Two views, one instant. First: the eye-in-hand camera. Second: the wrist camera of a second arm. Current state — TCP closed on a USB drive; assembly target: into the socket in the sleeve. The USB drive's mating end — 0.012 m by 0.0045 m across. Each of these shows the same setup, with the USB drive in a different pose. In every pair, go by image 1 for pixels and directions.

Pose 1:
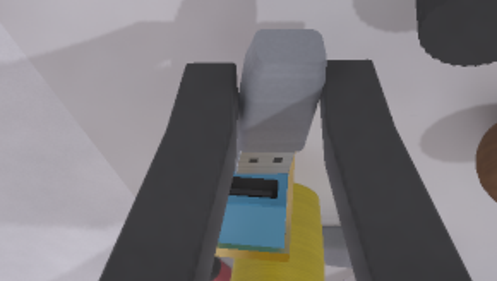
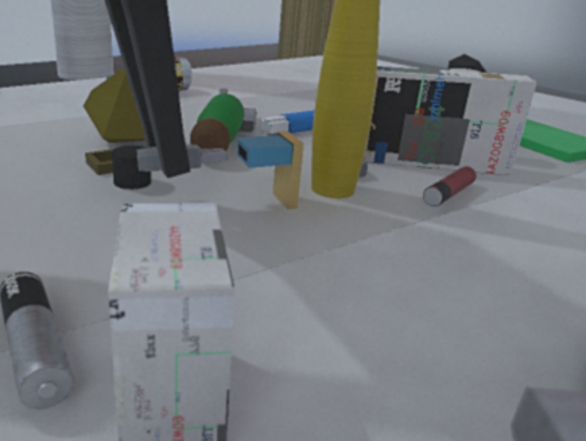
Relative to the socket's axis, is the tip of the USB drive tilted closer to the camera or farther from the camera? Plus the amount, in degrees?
Closer, 1 degree
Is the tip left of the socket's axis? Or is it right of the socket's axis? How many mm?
Right, 2.3 mm
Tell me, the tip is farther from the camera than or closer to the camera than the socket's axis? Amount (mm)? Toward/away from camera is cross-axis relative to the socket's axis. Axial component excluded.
Farther, 0.8 mm
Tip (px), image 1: [261, 165]
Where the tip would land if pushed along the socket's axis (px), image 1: [261, 183]

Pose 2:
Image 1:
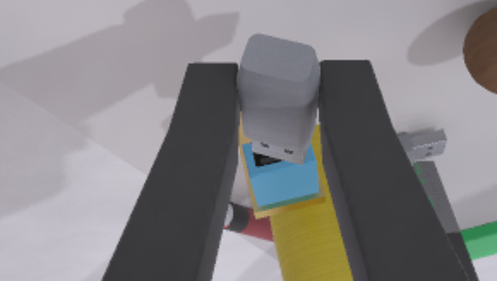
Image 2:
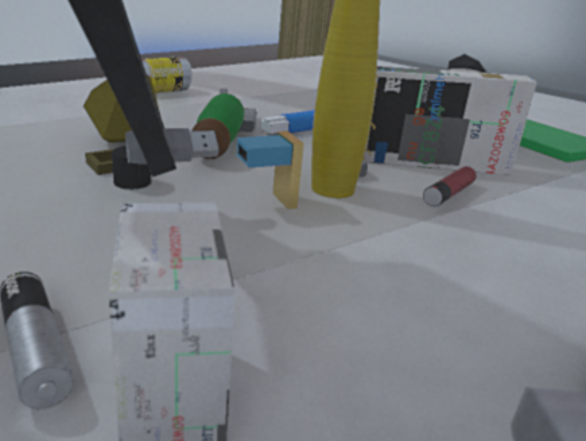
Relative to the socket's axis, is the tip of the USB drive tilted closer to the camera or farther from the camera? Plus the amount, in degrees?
0 degrees
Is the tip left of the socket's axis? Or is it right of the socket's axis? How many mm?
Right, 0.4 mm
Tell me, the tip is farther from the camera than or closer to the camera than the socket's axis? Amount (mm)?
Closer, 5.3 mm
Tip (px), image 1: [279, 150]
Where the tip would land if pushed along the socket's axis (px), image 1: [283, 171]
